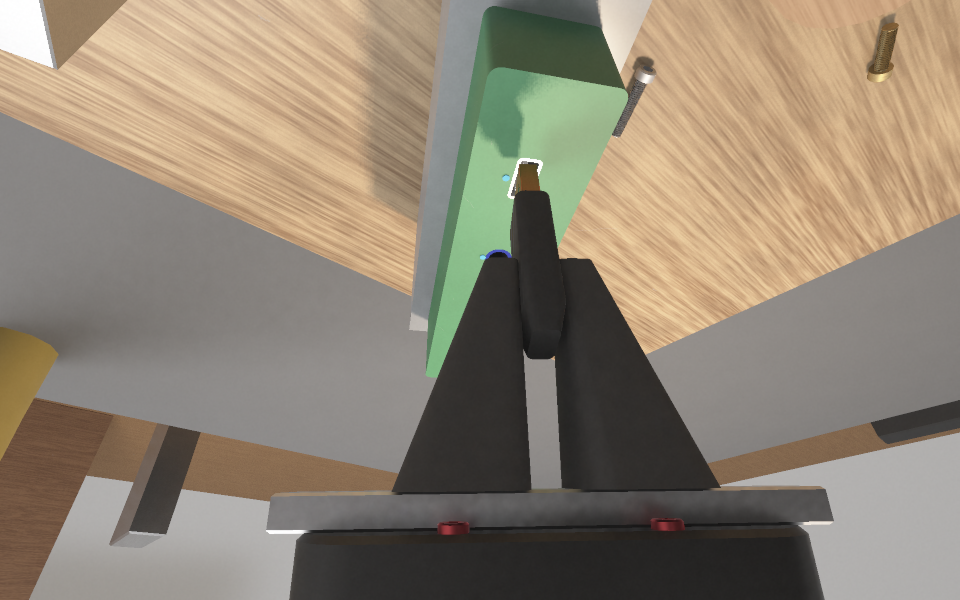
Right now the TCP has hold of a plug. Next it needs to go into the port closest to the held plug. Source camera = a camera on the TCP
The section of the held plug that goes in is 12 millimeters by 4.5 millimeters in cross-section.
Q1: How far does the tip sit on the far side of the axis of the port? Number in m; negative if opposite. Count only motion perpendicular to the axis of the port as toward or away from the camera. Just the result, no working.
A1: -0.0078
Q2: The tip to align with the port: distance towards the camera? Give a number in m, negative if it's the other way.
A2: -0.0078
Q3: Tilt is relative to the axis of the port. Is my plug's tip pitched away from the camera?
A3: Yes.
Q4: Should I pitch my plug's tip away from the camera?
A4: No.
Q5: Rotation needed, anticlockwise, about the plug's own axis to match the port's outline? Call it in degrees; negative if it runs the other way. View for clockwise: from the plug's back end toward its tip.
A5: -9
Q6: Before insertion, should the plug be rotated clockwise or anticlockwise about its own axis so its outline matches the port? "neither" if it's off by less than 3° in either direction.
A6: clockwise
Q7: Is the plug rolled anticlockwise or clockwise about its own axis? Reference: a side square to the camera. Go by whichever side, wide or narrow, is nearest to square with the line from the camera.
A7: clockwise
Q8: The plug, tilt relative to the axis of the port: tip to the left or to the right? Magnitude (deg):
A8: 1° right
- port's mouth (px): (524, 180)
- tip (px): (524, 183)
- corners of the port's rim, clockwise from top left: (521, 160), (539, 162), (527, 198), (510, 195)
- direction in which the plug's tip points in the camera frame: [-0.01, -0.79, 0.61]
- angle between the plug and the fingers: 16°
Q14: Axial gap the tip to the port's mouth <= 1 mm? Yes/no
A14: no
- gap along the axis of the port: 0.0107 m
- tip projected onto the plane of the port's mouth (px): (521, 157)
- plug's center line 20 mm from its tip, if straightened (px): (532, 240)
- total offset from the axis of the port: 0.0078 m
